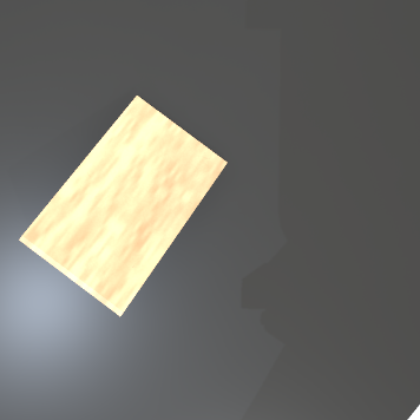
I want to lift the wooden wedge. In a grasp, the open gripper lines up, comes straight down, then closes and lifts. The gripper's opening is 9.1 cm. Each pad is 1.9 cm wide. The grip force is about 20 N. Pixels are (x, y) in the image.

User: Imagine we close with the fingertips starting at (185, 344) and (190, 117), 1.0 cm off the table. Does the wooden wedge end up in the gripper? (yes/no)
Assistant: no
